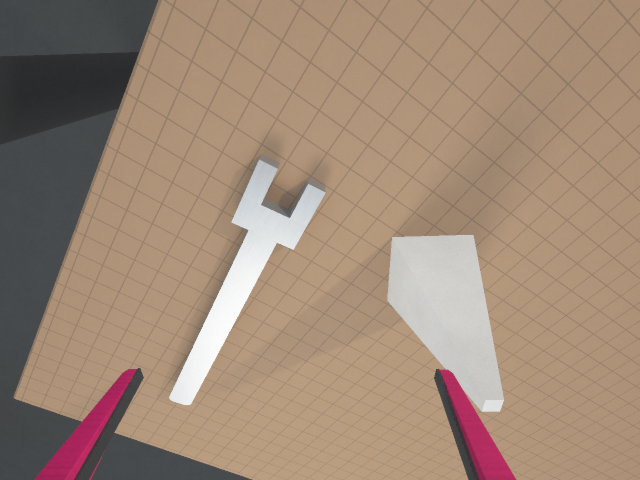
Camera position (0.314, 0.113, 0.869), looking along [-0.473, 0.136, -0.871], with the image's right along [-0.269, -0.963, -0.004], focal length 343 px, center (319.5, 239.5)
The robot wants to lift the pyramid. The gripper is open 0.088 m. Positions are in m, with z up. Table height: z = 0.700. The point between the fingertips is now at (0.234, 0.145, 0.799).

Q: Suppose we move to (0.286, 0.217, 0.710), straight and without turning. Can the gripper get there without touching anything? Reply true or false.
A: true

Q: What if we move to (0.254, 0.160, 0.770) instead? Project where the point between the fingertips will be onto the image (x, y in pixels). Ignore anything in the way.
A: (238, 275)

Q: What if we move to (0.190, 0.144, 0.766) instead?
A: (328, 375)

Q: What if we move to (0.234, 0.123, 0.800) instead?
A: (361, 361)

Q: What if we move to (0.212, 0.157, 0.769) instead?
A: (284, 352)

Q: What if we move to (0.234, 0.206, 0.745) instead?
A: (173, 299)

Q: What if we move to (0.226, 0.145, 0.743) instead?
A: (304, 283)

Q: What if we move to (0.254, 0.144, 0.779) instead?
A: (277, 278)
